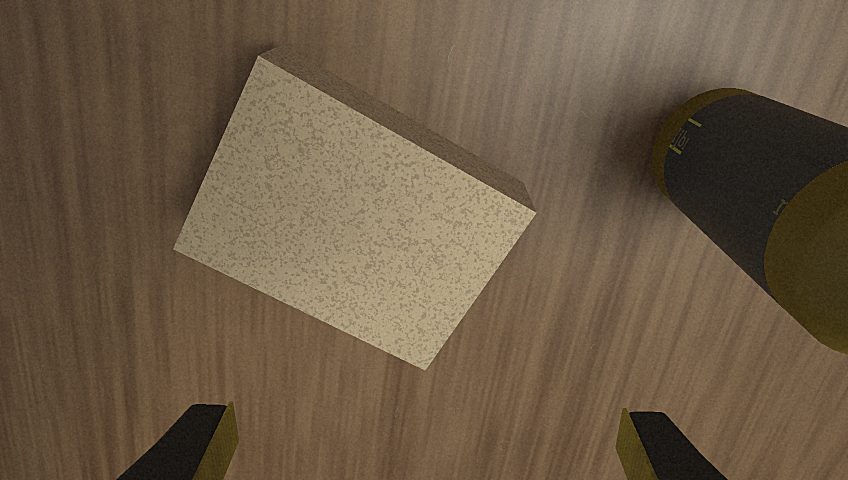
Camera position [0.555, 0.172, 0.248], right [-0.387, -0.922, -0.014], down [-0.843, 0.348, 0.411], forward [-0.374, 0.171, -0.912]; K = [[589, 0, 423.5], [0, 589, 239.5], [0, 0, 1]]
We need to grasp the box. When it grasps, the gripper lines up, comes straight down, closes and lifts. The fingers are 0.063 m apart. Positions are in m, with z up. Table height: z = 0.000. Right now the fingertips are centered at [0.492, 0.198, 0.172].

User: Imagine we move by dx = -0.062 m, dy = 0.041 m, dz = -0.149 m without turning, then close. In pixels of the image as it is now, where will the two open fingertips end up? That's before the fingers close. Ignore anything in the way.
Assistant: [328, 319] and [469, 321]

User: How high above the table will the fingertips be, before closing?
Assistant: 0.023 m

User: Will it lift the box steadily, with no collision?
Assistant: No
